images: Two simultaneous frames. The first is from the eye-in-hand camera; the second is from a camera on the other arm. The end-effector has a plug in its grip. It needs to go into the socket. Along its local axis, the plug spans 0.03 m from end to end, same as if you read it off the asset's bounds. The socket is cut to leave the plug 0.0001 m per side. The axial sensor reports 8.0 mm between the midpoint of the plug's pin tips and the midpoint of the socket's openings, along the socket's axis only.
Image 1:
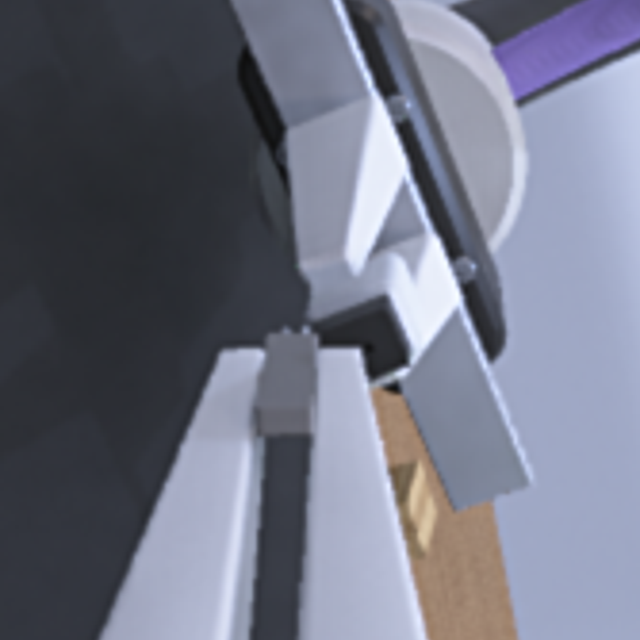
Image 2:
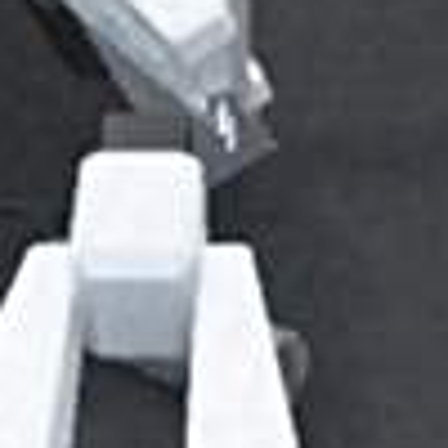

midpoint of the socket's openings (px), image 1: (359, 351)
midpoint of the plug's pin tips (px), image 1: (295, 331)
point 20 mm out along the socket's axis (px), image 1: (349, 406)
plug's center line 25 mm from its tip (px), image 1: (286, 404)
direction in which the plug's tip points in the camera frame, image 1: [-0.05, -0.42, 0.91]
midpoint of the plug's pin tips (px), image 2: (227, 145)
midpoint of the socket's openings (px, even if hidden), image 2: (150, 156)
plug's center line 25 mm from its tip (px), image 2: (225, 6)
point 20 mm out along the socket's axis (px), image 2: (161, 45)
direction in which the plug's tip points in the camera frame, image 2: [0.03, 0.78, -0.63]
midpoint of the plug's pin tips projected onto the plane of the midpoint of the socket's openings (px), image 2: (225, 192)
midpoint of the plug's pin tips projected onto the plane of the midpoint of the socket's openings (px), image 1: (301, 312)
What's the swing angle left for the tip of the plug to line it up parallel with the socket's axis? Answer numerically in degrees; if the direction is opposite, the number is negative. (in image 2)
2
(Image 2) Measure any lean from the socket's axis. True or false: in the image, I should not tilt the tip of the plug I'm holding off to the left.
False
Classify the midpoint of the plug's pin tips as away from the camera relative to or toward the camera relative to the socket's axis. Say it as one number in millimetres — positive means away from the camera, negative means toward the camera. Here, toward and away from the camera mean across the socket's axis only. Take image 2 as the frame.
4
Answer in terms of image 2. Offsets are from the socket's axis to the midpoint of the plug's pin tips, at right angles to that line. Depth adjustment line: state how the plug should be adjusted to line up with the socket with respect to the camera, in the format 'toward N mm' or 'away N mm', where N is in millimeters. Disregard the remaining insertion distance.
toward 4 mm
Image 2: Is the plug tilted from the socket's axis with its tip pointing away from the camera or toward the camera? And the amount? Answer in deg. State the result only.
away, 4°
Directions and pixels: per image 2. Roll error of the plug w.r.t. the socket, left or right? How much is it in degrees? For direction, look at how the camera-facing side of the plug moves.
Hard to tell from this view: somewhere between 38° left and 2° left. I'd look again from closer, or from another side.
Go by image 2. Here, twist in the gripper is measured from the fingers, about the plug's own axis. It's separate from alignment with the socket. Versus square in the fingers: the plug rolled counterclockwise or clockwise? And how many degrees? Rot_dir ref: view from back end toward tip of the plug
Can't tell exactly from this view: somewhere between 27° clockwise and 9° counterclockwise. I'd look again from closer, or from another side.
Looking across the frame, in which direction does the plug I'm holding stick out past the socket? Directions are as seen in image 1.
To the left.
